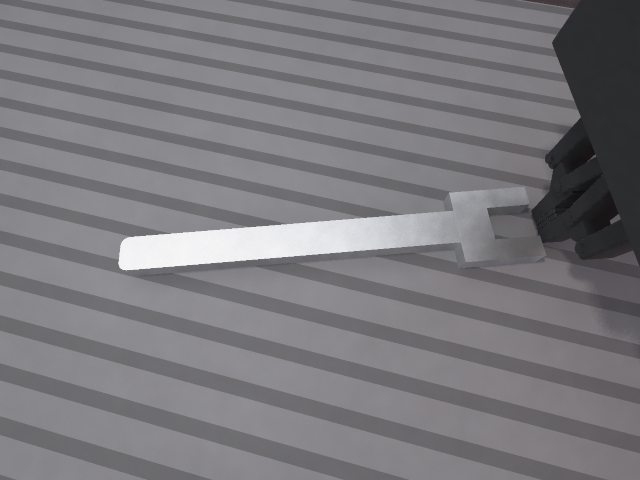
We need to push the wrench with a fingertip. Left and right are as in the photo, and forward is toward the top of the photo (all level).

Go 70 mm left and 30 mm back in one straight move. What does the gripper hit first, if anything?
The wrench
